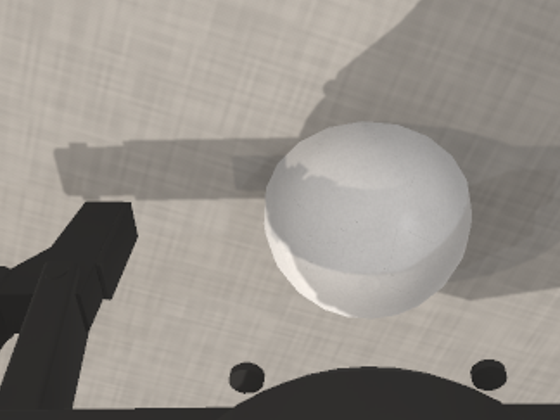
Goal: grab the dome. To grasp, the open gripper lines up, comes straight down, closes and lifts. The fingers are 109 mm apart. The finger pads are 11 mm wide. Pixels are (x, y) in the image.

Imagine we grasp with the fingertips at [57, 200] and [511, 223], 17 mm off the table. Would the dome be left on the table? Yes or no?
Yes
